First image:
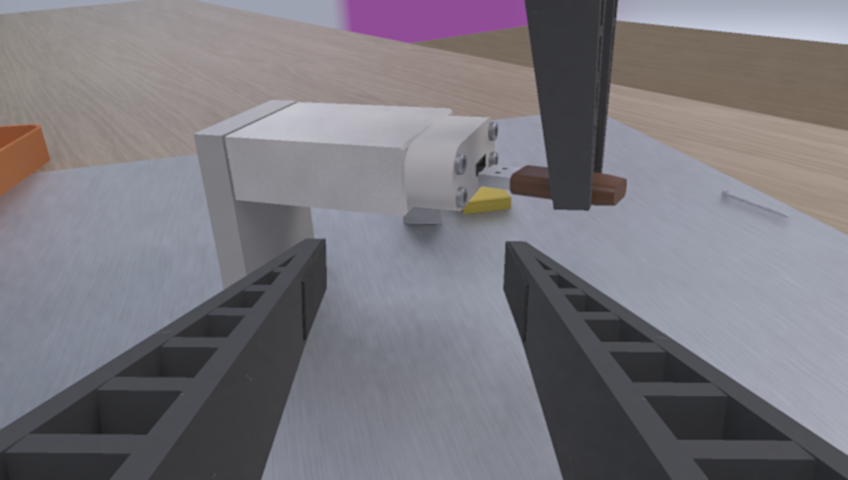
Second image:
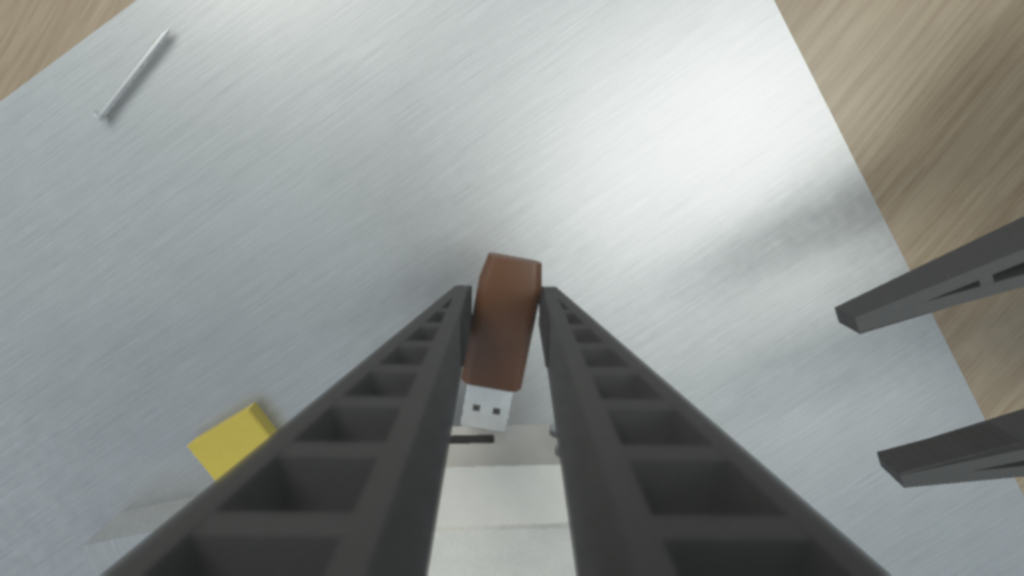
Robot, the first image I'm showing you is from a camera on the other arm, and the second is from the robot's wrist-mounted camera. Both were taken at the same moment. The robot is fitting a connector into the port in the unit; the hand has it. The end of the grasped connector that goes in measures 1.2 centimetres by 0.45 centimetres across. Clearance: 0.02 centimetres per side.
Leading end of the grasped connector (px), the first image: [485, 175]
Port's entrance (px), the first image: [480, 165]
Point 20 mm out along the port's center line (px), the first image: [538, 169]
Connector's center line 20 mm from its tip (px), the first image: [541, 182]
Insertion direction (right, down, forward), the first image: [-0.93, -0.11, 0.34]
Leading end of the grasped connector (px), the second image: [482, 425]
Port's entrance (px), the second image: [470, 439]
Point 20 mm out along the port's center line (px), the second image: [470, 366]
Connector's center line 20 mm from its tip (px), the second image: [496, 354]
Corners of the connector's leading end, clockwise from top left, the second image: [461, 418], [505, 425], [505, 433], [459, 425]
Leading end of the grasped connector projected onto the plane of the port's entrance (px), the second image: [482, 435]
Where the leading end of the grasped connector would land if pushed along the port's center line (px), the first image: [478, 174]

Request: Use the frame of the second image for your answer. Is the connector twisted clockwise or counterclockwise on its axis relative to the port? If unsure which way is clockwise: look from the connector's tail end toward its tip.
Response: Clockwise

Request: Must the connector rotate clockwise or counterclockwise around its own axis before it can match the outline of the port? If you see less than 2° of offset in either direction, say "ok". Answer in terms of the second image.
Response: Counterclockwise

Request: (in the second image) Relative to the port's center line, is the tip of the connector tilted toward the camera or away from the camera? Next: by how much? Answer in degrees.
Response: Away, 1°

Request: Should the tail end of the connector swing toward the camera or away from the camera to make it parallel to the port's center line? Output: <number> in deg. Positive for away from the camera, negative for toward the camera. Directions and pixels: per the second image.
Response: 1

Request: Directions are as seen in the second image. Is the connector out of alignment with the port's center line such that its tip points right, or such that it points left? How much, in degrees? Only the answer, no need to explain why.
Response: Left, 10°

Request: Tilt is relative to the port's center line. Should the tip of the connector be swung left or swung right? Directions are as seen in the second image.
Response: It should be swung right.

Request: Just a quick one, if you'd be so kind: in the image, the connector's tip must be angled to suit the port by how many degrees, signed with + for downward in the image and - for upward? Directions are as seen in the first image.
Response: +2°

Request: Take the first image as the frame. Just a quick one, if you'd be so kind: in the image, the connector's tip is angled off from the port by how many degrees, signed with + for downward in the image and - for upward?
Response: -2°

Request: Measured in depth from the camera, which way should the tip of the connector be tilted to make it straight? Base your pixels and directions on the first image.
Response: Toward the camera

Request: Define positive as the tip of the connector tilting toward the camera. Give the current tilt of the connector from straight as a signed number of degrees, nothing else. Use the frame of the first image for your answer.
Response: -10
